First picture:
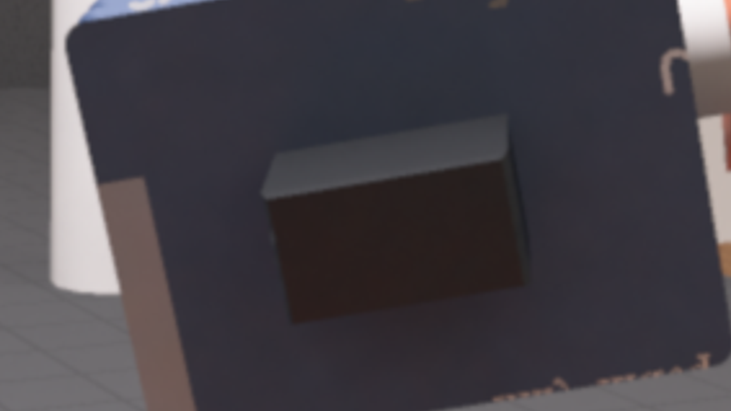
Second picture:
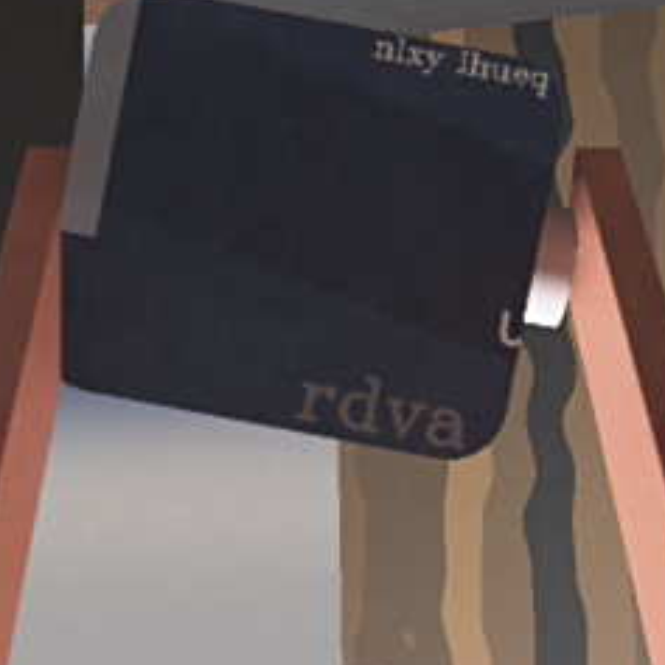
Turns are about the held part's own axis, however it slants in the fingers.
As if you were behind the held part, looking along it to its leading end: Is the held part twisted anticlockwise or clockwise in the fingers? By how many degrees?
11° clockwise
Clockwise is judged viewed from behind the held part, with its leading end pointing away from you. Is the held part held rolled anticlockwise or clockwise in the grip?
Clockwise
